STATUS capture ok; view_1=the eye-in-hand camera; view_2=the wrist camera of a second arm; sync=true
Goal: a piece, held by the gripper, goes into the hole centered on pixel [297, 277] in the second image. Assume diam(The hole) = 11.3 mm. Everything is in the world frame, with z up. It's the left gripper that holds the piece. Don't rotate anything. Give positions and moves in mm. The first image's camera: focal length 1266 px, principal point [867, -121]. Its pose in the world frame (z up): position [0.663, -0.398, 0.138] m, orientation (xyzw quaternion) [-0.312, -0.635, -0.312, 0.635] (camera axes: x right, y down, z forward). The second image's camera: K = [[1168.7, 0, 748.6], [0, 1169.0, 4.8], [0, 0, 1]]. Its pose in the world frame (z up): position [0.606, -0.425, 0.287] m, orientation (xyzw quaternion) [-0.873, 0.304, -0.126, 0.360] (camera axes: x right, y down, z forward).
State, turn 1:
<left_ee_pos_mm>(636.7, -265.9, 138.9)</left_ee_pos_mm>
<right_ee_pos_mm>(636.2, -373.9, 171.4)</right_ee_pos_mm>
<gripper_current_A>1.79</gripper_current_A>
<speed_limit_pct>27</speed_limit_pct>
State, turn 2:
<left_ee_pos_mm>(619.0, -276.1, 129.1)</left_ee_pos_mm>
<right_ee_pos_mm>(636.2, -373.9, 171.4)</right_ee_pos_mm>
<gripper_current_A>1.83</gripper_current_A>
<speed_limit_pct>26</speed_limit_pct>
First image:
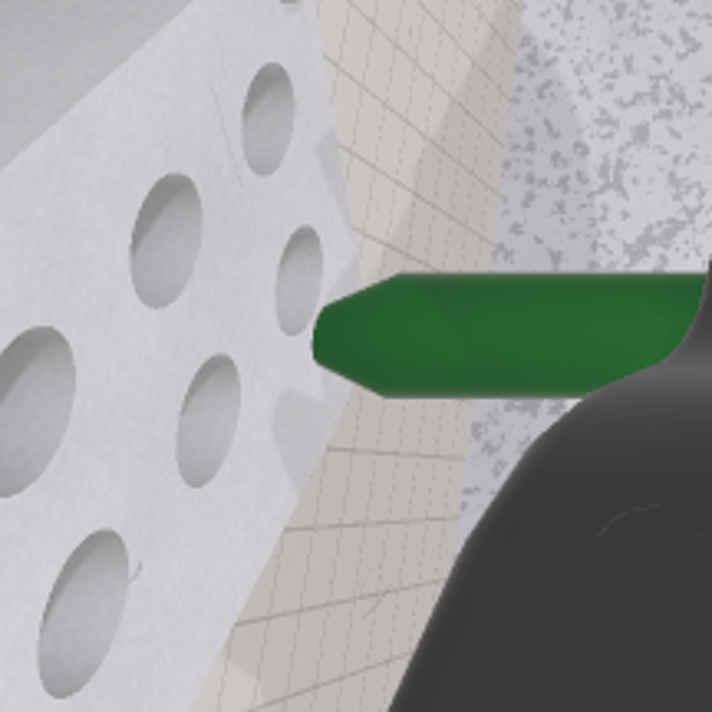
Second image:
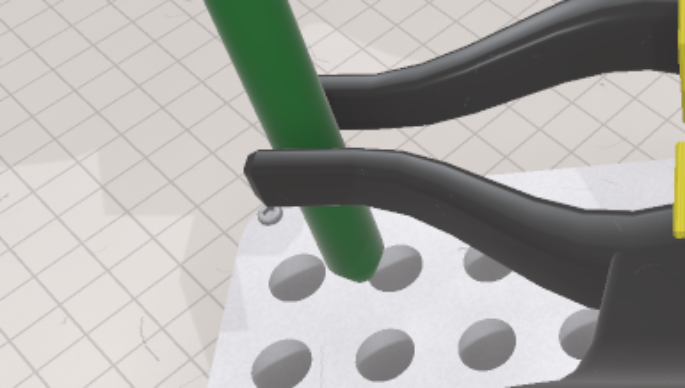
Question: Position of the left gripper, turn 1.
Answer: (636.7, -265.9, 138.9)

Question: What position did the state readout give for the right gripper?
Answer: (636.2, -373.9, 171.4)

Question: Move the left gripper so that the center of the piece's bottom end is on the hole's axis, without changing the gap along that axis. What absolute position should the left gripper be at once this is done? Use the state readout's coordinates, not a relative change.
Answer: (608.7, -261.9, 129.1)
